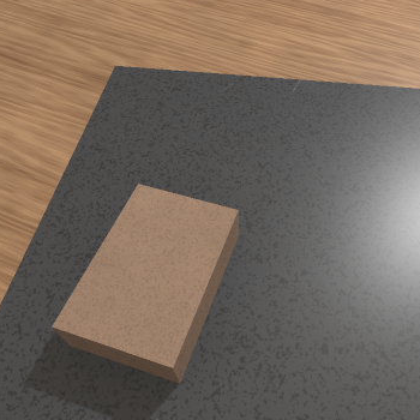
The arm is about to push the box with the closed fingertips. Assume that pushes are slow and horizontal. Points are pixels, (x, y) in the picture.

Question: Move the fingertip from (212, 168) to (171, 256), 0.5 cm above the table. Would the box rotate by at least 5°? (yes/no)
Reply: no
